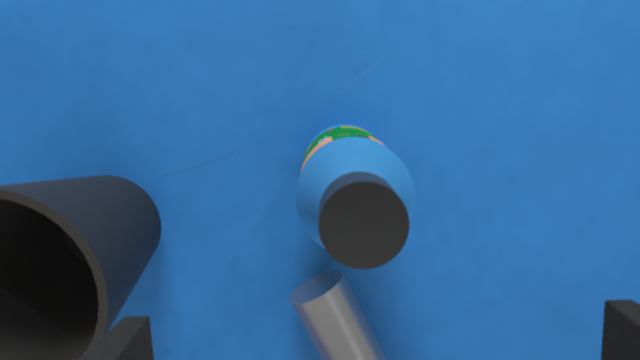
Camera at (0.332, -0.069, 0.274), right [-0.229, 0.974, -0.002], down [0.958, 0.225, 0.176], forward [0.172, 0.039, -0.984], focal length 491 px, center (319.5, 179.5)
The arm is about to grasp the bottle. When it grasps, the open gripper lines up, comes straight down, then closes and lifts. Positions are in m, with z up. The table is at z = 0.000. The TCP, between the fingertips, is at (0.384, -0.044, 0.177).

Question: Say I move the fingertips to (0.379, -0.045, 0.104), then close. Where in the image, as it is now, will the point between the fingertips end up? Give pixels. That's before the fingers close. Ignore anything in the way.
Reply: (354, 235)

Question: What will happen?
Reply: It's held firmly, and lifts cleanly.
